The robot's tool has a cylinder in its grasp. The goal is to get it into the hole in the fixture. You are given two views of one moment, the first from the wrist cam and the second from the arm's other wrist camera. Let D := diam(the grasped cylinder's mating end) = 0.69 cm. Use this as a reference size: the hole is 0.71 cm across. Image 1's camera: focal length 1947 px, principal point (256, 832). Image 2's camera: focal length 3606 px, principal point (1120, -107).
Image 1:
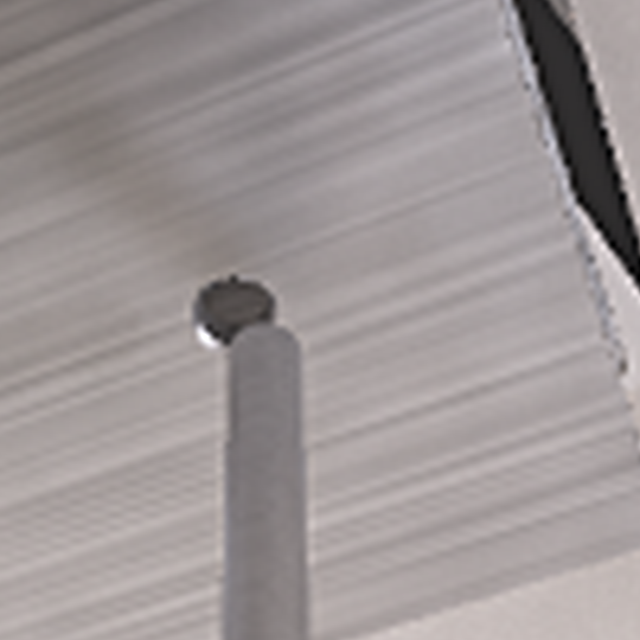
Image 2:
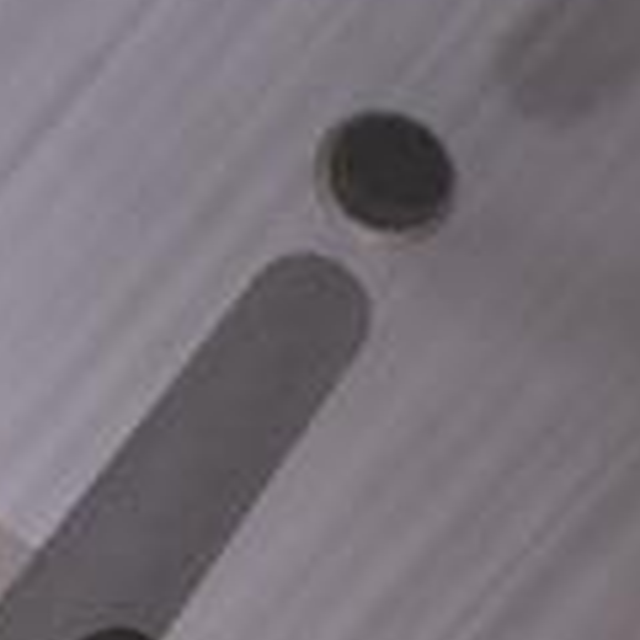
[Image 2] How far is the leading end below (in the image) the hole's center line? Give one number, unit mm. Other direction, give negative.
4

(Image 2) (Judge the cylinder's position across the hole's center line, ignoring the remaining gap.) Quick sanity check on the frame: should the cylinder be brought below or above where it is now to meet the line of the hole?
Above

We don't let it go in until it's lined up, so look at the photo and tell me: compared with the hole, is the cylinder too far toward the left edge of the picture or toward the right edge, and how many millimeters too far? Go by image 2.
Toward the left edge, 1 mm

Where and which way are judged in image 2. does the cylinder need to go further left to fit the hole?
no
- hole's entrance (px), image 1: (235, 316)
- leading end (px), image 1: (265, 357)
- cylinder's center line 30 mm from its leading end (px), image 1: (265, 554)
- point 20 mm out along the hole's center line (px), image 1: (233, 430)
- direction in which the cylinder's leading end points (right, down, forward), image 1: [0.00, -0.70, 0.71]
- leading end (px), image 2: (309, 311)
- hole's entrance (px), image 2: (385, 179)
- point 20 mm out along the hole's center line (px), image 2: (288, 310)
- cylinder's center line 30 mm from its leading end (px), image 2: (131, 552)
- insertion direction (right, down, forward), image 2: [0.06, -0.27, 0.96]
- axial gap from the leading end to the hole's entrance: 12 mm
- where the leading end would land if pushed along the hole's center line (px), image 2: (364, 235)
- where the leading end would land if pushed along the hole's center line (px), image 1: (265, 293)

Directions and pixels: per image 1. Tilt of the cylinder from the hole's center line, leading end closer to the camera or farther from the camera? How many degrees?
closer, 0.2°
